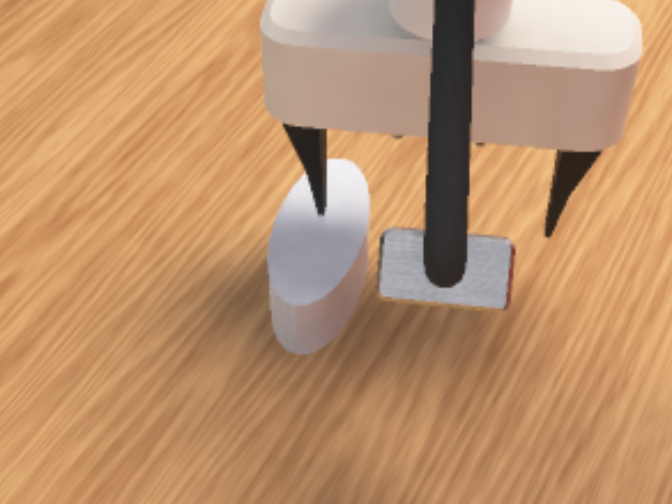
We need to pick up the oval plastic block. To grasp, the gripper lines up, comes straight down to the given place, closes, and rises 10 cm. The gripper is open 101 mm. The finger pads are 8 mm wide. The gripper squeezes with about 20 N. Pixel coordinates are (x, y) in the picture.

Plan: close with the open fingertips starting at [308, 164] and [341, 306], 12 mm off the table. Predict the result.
A finger hits the oval plastic block on the way in.
